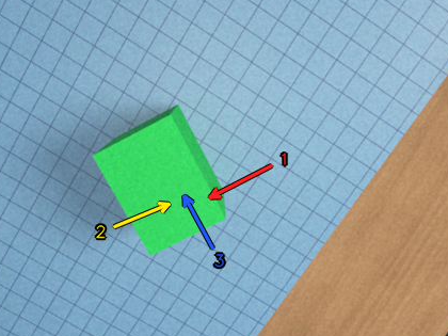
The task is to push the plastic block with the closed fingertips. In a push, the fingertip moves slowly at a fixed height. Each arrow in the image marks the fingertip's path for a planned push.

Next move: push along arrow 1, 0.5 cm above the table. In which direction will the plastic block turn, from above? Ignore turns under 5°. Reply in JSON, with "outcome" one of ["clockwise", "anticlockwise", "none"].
{"outcome": "clockwise"}
